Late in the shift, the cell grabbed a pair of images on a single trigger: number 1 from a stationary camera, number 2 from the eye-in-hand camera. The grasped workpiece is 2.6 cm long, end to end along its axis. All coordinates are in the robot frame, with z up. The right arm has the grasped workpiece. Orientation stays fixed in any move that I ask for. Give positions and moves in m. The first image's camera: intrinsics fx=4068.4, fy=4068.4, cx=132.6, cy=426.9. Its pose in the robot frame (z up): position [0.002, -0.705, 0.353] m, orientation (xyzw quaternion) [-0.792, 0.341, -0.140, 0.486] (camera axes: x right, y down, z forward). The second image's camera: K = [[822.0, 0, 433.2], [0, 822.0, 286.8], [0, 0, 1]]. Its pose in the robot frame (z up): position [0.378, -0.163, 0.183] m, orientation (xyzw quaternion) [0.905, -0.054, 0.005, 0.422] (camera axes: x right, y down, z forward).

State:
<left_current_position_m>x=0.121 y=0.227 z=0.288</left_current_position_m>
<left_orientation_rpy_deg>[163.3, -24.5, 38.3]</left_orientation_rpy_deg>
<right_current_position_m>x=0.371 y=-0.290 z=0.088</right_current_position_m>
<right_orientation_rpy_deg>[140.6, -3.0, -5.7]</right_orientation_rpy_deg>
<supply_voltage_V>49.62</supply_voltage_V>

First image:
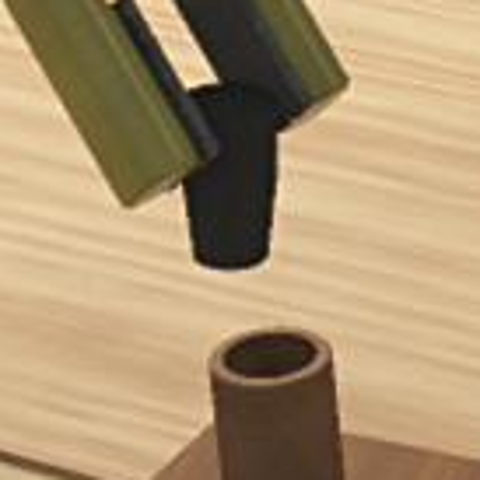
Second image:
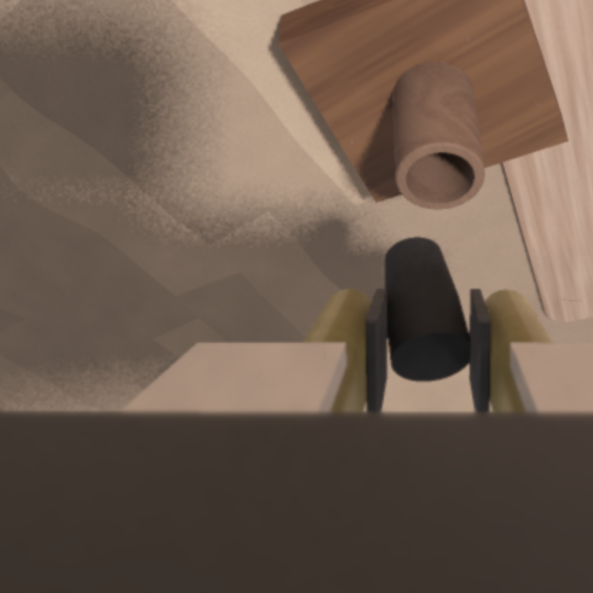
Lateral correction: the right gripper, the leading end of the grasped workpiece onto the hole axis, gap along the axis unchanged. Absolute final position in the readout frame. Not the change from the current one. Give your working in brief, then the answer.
Now at x=0.371 y=-0.290 z=0.088
Move by x=0.007 y=0.001 z=0.000
x: 0.371 + 0.007 = 0.378
y: -0.290 + 0.001 = -0.289
z: 0.088 + 0.000 = 0.088
So: x=0.378 y=-0.289 z=0.088
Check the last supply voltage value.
49.62 V
